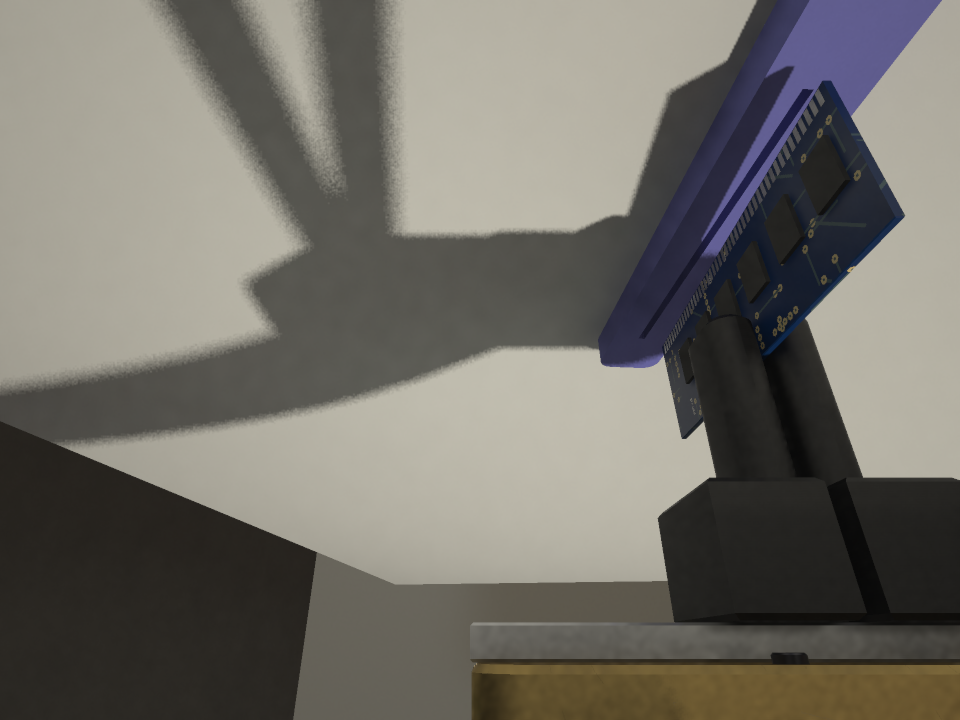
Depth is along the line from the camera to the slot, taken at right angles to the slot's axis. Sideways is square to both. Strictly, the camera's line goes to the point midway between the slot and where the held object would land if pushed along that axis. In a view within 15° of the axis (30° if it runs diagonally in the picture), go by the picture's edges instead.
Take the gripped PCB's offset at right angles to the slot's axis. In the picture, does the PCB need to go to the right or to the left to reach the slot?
It needs to go to the left.

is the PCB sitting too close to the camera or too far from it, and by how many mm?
too close to the camera, 5.8 mm

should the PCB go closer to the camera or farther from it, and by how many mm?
farther from the camera, 5.8 mm

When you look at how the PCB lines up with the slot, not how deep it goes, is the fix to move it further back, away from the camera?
Yes

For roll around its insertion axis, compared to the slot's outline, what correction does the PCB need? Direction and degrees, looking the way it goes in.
Clockwise 4.4°

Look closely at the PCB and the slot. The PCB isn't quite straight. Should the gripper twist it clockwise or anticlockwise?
clockwise

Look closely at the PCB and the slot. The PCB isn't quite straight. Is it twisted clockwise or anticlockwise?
anticlockwise
